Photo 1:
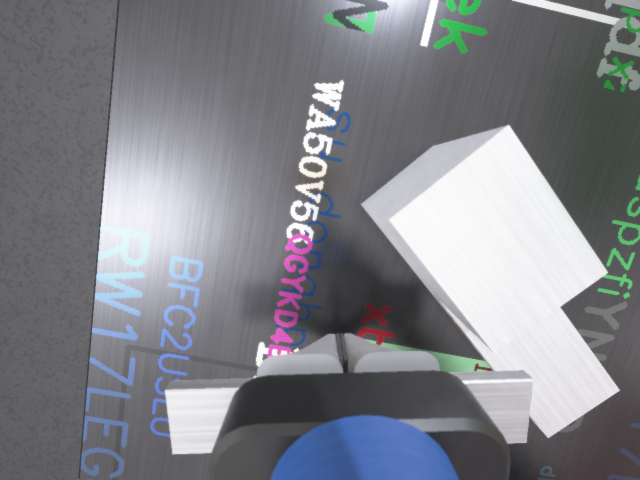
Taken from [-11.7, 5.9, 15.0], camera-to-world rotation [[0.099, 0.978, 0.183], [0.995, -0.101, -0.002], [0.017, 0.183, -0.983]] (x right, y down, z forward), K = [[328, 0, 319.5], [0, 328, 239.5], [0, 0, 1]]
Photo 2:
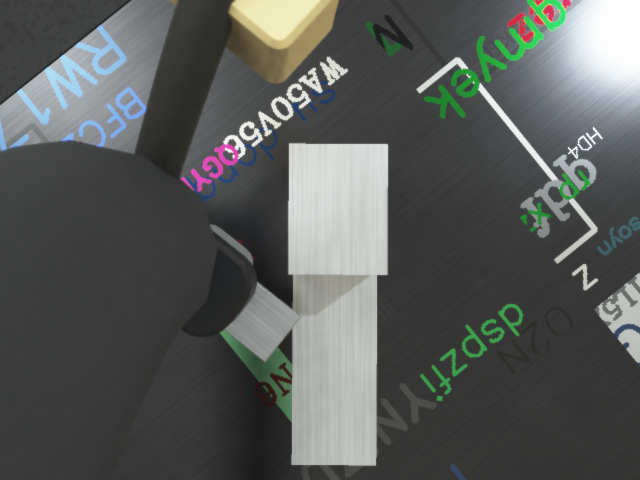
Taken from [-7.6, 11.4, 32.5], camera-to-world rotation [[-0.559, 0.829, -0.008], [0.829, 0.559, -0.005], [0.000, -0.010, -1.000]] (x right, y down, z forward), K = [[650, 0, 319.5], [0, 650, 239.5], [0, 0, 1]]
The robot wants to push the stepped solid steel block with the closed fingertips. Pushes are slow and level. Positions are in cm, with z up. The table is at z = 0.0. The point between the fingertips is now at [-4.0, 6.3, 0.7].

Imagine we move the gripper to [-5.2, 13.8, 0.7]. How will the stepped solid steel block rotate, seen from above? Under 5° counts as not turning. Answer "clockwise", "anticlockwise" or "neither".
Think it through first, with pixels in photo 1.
The push goes from [339, 344] to [496, 303].
In photo 1, it goes mostly right.
The center of mass is at [477, 263]. Projected to the push's height, it's at [460, 254].
The push's line passes below the center of mass.
Pushing right, below the center of mass, turns it counterclockwise.
Answer: anticlockwise
